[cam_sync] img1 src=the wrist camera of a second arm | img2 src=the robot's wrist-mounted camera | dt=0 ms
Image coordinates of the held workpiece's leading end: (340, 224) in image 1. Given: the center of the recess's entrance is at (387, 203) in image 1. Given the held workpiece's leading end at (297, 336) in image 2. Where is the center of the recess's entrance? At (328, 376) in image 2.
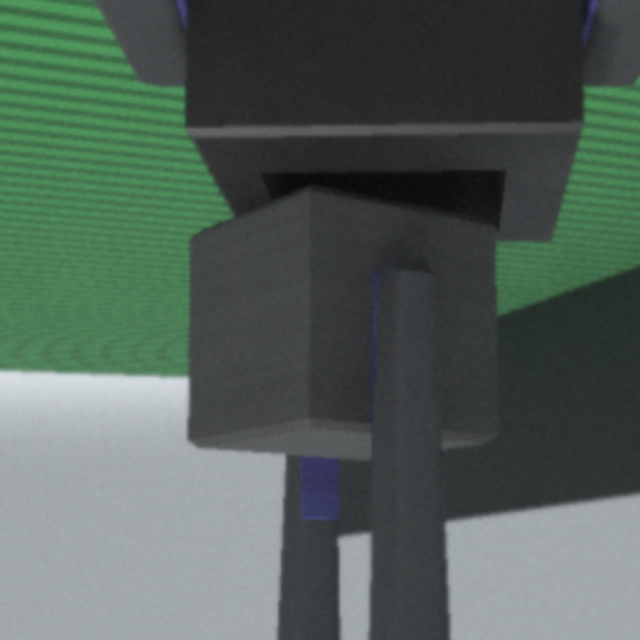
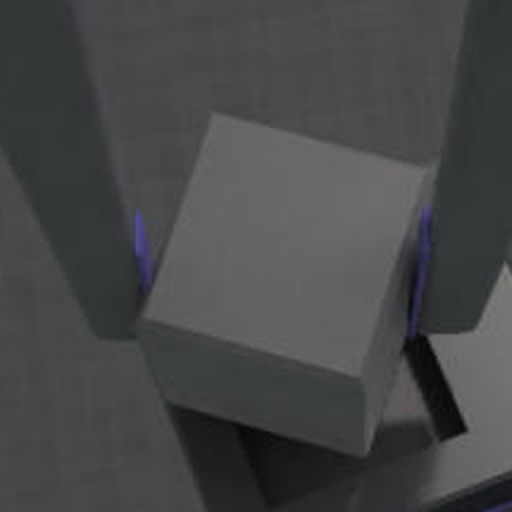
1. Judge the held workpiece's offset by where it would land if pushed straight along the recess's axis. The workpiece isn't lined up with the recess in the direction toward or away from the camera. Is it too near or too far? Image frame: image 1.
Too far
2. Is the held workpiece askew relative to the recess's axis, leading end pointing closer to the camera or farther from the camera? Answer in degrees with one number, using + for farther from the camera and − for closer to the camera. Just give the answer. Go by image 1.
0
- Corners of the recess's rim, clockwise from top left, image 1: (259, 172), (506, 169), (499, 230), (286, 233)
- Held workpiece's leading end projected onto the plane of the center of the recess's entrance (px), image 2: (297, 342)
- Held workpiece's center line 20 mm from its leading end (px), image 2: (286, 258)
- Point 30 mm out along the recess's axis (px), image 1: (388, 497)
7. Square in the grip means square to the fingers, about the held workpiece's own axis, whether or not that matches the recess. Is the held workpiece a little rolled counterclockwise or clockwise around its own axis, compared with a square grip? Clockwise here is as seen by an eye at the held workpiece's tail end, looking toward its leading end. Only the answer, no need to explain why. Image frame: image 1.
Clockwise
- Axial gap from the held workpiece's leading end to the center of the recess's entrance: 1.7 mm
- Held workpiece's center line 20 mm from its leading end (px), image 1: (340, 416)
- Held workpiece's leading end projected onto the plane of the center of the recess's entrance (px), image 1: (340, 208)
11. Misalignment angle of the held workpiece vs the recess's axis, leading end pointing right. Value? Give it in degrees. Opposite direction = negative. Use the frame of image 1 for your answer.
0
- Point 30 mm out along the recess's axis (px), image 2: (318, 259)
